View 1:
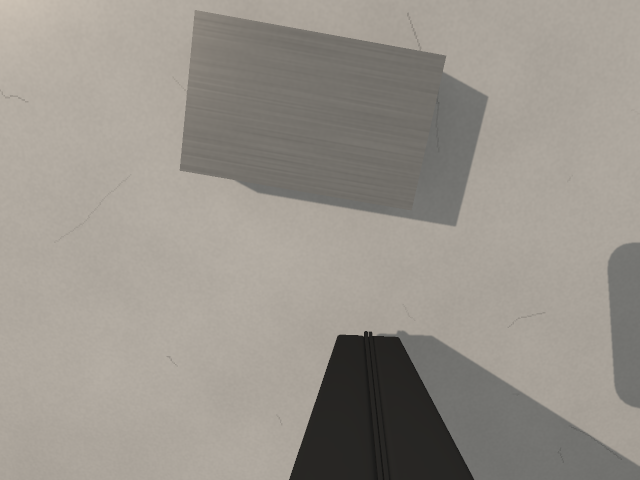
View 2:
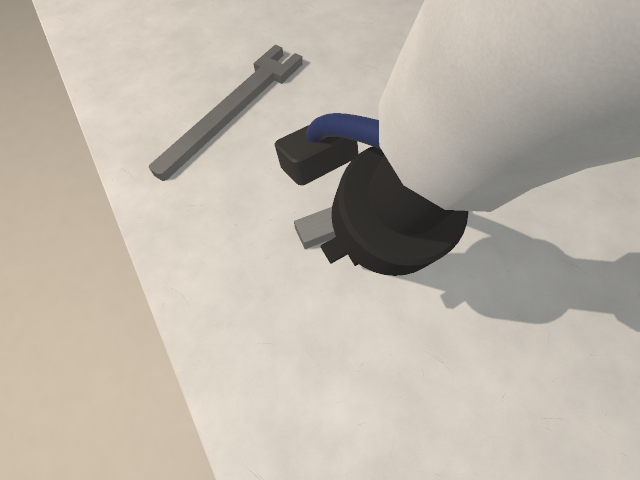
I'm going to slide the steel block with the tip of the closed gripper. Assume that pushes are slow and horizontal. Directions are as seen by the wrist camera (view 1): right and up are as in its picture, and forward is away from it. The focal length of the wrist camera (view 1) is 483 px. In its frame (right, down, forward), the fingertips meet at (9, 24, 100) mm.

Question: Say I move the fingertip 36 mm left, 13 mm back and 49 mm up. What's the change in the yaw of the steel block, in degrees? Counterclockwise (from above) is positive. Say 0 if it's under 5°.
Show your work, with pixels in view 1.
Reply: The push goes from (365, 353) to (171, 97).
In view 1, it goes mostly up.
The center of mass is at (309, 114).
The push's line passes left of the center of mass.
Pushing up, left of the center of mass, turns it clockwise.
Answer: -32
